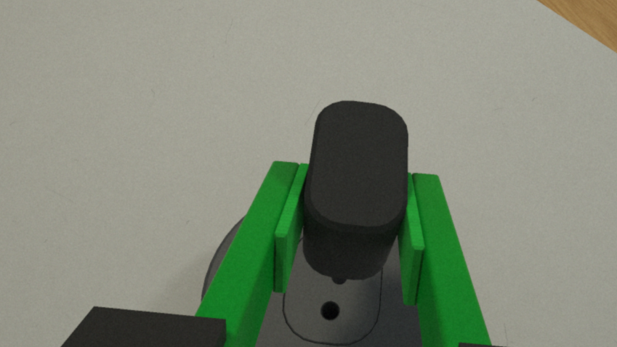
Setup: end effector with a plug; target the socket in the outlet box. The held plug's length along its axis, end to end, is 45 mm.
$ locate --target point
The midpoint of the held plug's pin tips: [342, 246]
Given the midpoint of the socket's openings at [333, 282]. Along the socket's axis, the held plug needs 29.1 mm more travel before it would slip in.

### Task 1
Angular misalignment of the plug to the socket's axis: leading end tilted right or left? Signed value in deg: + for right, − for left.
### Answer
-6
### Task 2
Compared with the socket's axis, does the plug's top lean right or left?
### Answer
Right
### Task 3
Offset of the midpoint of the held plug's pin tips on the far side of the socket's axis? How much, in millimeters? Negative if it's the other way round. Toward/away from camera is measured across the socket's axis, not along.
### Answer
0.1
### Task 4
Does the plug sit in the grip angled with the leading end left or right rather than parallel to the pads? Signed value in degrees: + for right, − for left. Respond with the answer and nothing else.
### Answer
-3
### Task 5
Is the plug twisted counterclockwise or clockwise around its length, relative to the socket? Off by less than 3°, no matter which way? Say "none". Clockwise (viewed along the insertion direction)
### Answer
none
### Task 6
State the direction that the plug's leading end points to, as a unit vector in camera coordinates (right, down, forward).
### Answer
[-0.08, 0.57, 0.82]
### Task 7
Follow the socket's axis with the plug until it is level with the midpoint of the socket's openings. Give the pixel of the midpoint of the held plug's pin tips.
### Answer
[344, 281]
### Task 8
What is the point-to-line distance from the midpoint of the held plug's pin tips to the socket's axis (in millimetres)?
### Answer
3.7 mm
